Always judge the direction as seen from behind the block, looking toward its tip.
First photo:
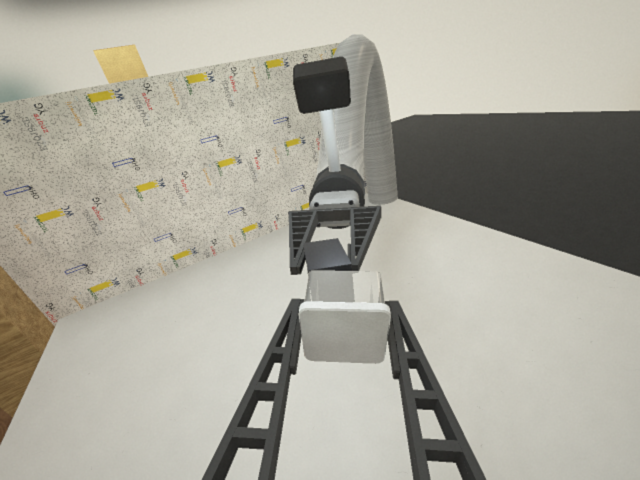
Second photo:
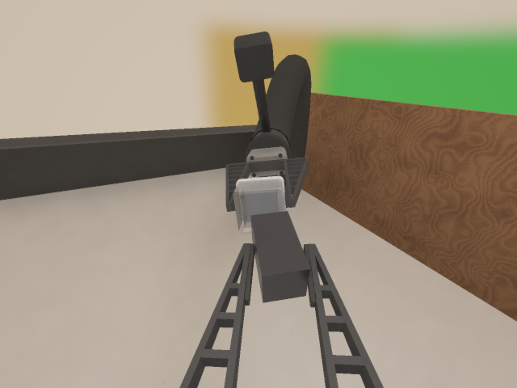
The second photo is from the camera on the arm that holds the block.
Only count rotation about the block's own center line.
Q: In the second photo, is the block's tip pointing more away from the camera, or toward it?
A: away

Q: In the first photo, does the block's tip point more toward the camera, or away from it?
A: toward
